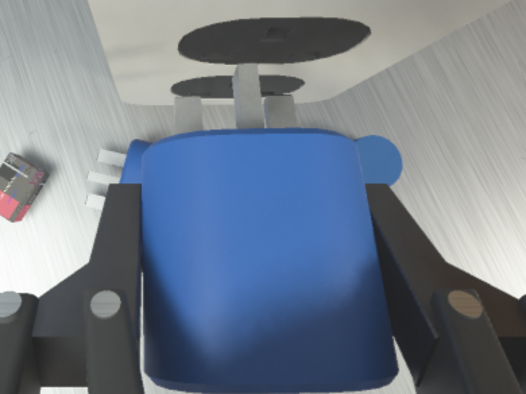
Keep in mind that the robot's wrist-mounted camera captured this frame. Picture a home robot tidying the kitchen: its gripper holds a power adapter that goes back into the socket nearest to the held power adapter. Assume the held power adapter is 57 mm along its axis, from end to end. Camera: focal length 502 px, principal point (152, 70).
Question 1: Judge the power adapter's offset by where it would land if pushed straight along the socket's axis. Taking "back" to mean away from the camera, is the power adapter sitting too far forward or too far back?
too far forward
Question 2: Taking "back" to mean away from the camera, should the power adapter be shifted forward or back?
back
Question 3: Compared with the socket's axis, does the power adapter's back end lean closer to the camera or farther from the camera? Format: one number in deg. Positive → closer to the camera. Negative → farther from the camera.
9
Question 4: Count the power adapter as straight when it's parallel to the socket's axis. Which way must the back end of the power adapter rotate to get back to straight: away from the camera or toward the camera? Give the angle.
Away from the camera, 9°
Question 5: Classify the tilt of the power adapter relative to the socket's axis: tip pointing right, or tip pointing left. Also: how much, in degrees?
left, 2°
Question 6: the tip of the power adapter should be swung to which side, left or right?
right
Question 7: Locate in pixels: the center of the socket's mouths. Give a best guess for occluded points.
(269, 44)
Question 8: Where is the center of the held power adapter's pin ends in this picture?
(238, 82)
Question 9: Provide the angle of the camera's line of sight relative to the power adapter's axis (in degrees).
68°
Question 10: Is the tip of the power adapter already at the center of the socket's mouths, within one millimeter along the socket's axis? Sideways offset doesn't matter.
no
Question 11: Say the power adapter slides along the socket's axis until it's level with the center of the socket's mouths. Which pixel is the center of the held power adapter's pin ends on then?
(236, 42)
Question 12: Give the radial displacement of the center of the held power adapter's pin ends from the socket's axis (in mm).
8 mm
